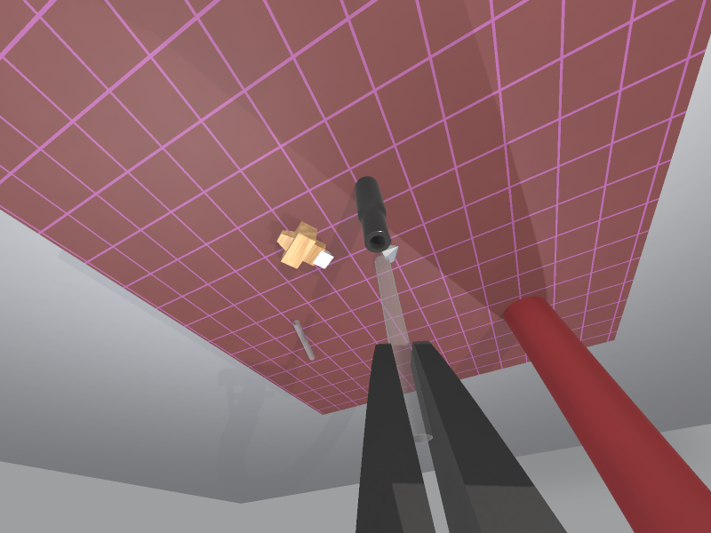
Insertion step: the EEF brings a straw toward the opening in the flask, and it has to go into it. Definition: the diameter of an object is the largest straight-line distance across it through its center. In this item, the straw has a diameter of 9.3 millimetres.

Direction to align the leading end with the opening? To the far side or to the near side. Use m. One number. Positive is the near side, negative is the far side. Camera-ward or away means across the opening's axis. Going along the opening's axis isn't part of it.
+0.0009

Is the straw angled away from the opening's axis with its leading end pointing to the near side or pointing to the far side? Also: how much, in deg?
0°
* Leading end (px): [382, 261]
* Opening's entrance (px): [377, 242]
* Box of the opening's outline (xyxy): [369, 235, 385, 249]
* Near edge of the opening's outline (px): [376, 235]
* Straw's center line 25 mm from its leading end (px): [387, 289]
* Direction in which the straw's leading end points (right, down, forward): [-0.05, -0.63, 0.77]
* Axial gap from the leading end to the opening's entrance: 0.0197 m
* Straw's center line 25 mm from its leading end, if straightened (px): [387, 289]
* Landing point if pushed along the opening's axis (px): [378, 243]
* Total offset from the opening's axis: 0.0009 m
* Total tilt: 0°
